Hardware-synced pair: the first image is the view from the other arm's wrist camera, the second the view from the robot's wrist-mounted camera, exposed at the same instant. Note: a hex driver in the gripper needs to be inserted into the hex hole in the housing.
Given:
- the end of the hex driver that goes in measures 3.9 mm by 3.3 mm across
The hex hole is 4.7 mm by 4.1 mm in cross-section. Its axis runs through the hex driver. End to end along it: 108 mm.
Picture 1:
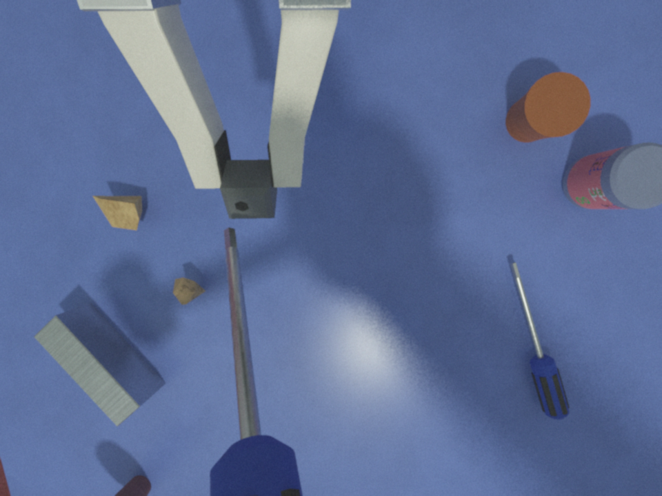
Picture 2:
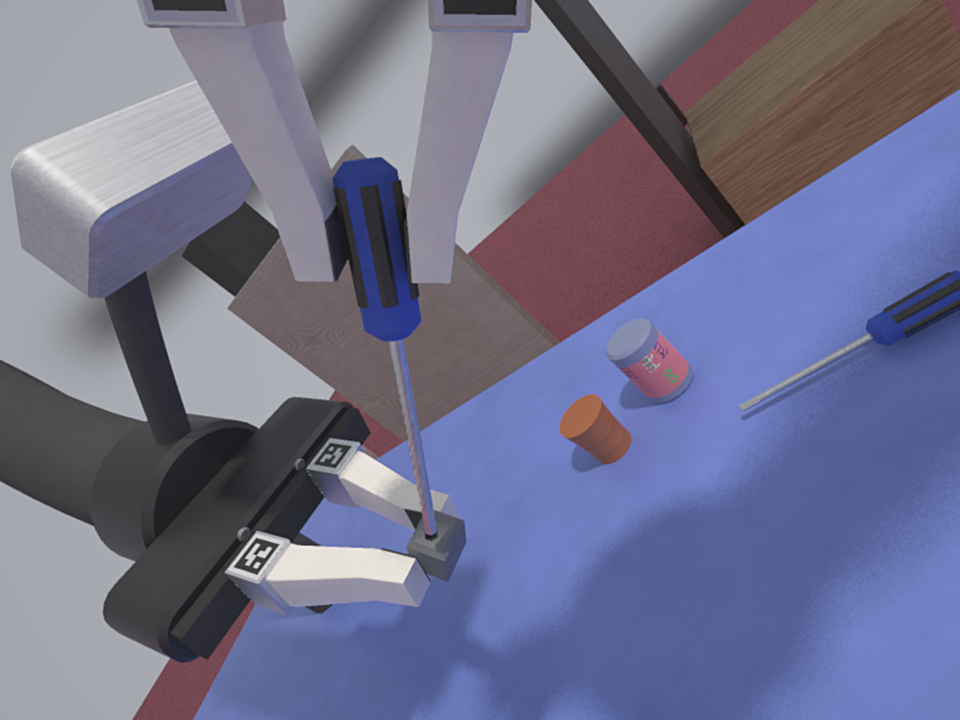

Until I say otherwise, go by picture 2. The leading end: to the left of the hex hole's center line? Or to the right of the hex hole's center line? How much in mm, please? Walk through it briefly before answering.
Leading end at (431, 531), hex hole at (431, 534)
Gap along the axis ≈ 8.6 mm
Pushed straight in, it lands at (433, 545)
Its miss has a component of 0.7 px to the right
Scale that way ≈ 3.15 px/mm
Offset = 0.7 / 3.15 = 0.2 mm
Answer: 0.2 mm right

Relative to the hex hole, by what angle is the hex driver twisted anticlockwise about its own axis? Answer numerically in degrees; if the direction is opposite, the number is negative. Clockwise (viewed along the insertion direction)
0

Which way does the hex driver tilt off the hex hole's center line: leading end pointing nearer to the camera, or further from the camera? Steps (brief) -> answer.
If it were straight, the hex driver would be seen about 31° from end-on
It's seen about 48° from end-on
Its back end leans 48 - 31 = 17° further from the camera, so its leading end points nearer to the camera
Answer: Nearer

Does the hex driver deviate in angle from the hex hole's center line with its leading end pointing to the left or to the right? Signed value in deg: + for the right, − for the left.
0

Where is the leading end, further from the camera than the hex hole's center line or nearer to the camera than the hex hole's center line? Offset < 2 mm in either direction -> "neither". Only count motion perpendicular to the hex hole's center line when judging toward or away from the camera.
Nearer

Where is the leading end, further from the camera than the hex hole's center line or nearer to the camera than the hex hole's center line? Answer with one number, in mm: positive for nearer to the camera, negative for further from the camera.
3.9
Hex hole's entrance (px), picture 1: (241, 206)
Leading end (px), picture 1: (229, 231)
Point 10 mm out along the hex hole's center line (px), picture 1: (237, 229)
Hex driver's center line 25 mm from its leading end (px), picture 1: (235, 288)
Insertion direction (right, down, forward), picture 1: [-0.03, -0.78, 0.63]
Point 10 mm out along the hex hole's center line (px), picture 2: (428, 517)
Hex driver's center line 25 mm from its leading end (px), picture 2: (419, 464)
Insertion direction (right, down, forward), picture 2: [0.03, 0.74, 0.67]
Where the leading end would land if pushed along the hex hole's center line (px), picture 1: (233, 212)

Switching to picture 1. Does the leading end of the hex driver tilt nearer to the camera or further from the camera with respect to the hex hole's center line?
Further

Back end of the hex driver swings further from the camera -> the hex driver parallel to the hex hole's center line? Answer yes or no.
Yes
